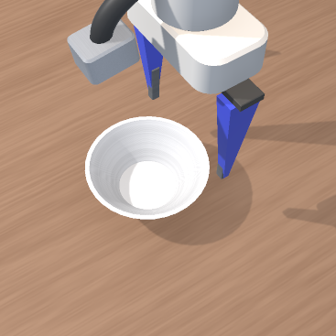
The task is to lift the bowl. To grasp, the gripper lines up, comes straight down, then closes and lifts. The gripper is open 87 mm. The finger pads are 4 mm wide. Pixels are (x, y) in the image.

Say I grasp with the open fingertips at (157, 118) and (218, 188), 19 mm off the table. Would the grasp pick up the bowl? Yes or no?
No
